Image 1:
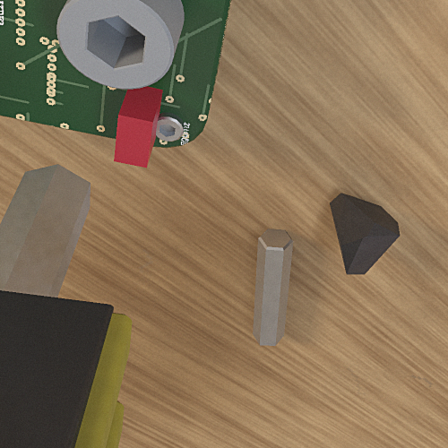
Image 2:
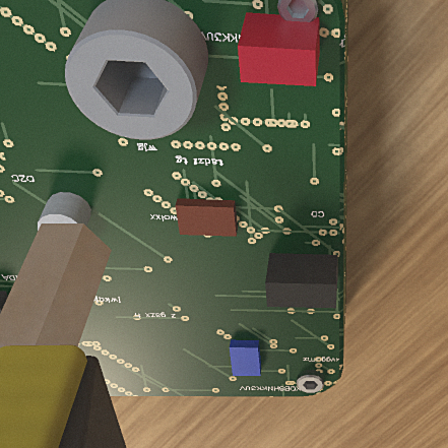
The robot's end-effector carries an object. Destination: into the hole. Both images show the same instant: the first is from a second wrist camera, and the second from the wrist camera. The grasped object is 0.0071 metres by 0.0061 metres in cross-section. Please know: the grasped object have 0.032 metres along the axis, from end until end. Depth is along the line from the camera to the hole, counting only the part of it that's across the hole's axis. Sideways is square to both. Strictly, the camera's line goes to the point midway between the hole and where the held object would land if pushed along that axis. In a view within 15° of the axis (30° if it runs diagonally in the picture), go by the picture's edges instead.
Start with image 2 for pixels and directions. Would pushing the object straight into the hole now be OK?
Yes. It's lined up and straight, so slide it straight in.
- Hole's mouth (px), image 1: (115, 43)
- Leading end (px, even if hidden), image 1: (59, 187)
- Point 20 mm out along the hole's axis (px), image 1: (76, 136)
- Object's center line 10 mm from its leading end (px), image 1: (30, 257)
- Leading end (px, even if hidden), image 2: (72, 246)
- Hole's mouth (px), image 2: (131, 89)
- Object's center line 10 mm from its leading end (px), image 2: (40, 325)
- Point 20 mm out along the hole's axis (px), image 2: (87, 195)
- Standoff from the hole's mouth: 28 mm
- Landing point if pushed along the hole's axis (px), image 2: (136, 88)
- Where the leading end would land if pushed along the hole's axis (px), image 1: (116, 47)
